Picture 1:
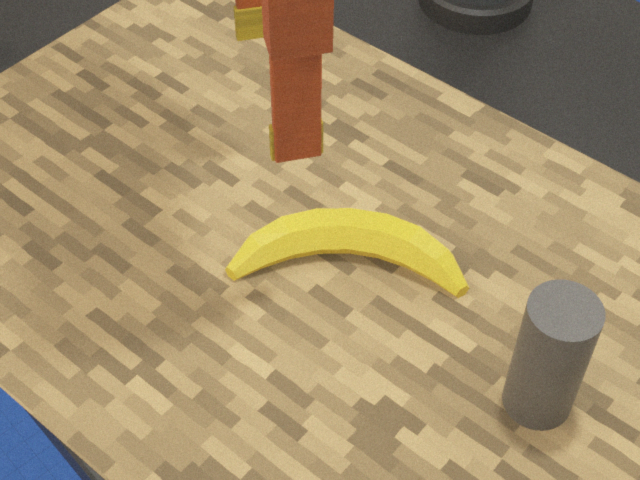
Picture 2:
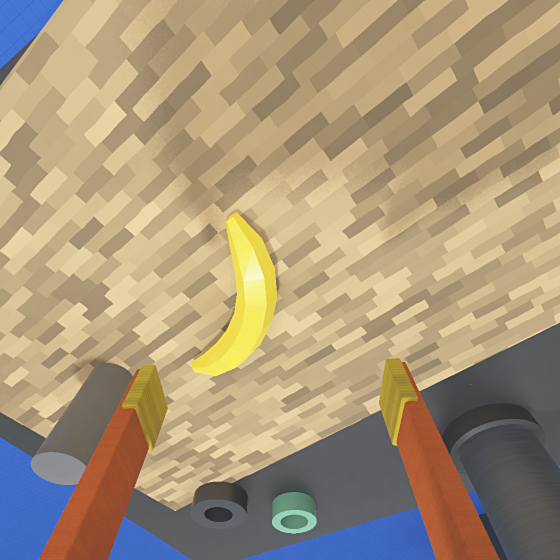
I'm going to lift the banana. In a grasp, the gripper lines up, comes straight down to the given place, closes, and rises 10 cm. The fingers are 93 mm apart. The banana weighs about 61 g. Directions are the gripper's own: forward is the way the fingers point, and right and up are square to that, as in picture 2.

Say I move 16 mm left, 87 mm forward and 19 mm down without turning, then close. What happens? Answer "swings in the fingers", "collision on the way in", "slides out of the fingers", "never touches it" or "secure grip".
never touches it

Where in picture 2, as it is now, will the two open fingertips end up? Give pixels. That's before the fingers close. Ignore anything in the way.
(184, 310) and (320, 306)
